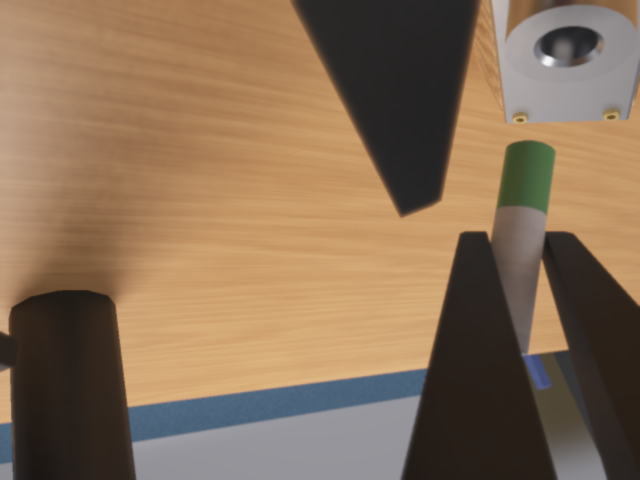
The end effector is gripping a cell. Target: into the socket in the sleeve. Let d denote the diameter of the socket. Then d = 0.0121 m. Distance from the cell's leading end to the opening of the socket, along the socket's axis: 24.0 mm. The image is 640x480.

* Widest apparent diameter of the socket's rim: 60 px
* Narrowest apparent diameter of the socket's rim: 34 px
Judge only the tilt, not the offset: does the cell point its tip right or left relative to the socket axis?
Right
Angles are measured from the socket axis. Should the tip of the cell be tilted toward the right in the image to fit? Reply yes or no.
no
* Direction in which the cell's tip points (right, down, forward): [0.22, -0.95, 0.24]
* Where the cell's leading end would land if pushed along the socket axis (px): [537, 56]
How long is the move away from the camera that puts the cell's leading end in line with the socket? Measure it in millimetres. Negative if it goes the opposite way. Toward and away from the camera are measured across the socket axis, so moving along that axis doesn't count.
-2.5
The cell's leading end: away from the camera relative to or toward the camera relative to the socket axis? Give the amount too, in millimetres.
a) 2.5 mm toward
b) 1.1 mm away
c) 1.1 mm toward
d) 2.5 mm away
d
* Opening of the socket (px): [568, 47]
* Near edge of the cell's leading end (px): [530, 139]
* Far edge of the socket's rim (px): [566, 64]
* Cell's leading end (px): [530, 150]
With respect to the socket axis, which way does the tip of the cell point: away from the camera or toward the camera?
Toward
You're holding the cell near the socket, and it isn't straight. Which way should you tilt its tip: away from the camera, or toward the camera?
away
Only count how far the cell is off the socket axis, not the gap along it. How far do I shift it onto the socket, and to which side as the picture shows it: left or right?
6.4 mm to the right
